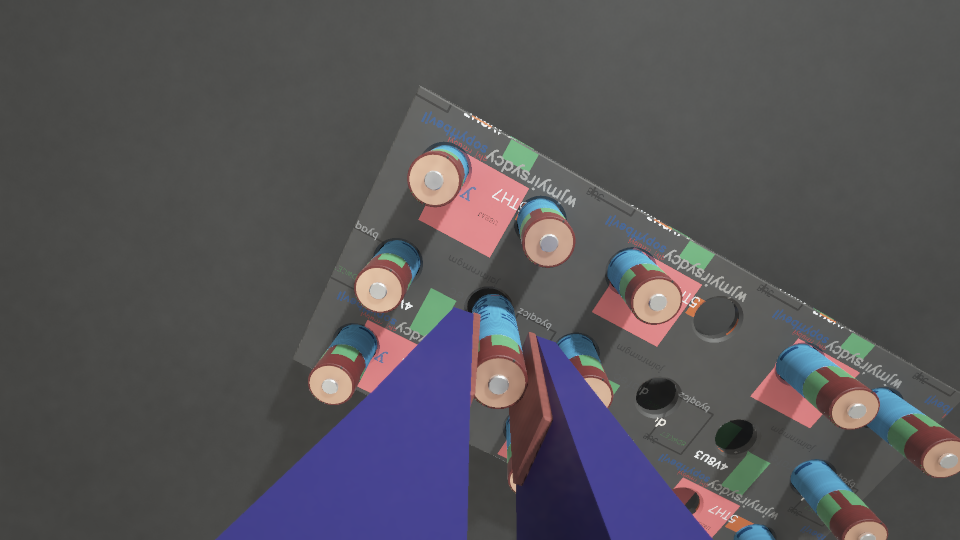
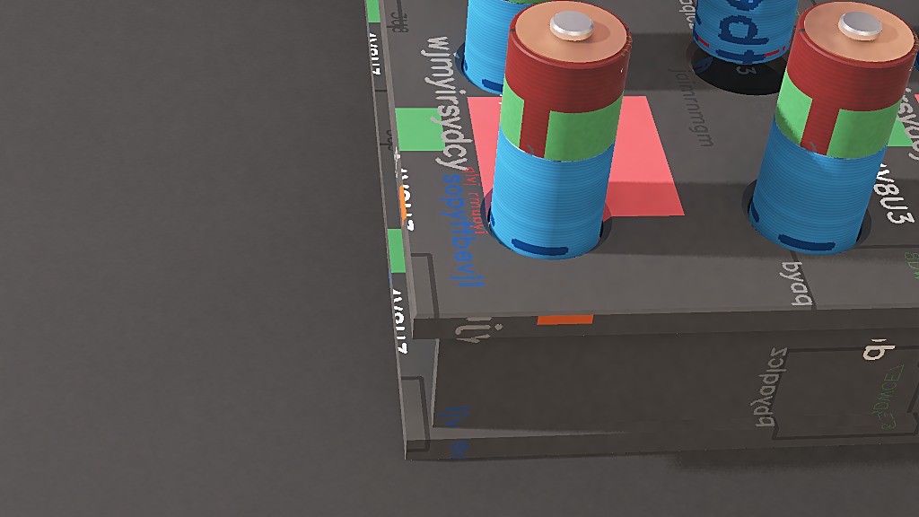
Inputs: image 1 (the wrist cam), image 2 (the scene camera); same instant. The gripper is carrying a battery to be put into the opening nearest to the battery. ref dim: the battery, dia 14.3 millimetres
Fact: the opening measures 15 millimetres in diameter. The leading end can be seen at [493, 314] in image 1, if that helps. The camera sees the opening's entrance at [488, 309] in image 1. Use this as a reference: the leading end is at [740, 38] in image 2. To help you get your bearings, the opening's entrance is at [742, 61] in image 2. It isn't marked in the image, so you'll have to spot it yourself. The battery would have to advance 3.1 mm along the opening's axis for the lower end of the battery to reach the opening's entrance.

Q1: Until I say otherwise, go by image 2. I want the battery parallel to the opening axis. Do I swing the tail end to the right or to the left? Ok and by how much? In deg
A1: Right, 3°
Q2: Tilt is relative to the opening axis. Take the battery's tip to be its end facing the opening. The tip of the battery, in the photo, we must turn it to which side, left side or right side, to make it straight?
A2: left
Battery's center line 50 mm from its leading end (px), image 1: [498, 383]
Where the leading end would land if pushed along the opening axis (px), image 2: [736, 56]
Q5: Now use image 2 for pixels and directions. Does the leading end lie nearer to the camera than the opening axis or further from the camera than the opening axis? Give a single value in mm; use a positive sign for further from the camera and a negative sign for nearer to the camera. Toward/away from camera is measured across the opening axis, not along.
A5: 1.2
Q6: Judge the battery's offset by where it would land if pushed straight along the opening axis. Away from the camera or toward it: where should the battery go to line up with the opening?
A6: Toward it
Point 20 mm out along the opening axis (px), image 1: [487, 333]
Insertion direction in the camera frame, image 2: [-0.06, 0.74, 0.67]
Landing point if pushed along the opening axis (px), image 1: [493, 310]
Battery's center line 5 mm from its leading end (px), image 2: [745, 9]
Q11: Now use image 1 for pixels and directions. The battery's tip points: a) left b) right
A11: a
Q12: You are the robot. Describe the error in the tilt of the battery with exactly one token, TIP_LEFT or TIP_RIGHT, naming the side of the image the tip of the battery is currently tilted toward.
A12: TIP_LEFT
